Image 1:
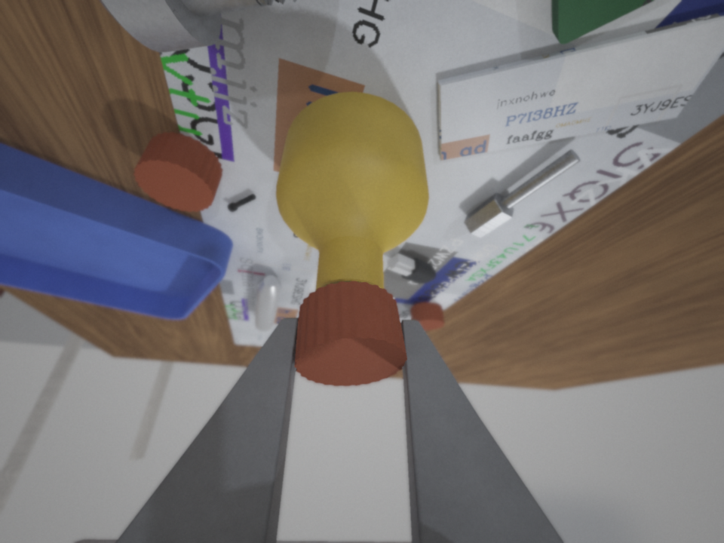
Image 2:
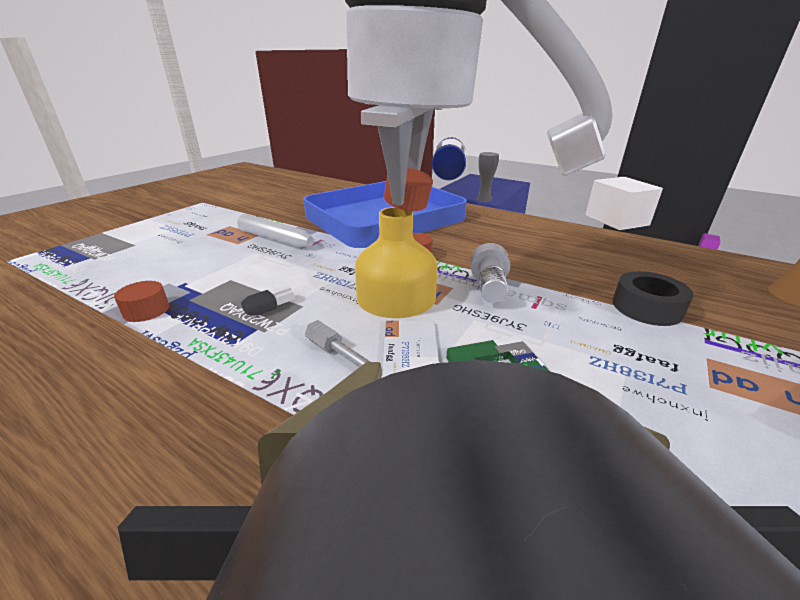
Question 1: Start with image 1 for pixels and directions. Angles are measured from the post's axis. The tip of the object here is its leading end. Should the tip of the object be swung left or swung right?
It should be swung right.
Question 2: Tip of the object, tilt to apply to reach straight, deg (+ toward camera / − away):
12.2°
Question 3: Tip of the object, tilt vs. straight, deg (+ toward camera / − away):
-12.2°
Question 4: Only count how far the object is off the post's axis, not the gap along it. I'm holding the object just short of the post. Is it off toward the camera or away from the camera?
It's off toward the camera.
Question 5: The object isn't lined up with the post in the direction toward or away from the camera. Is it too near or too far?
Too near
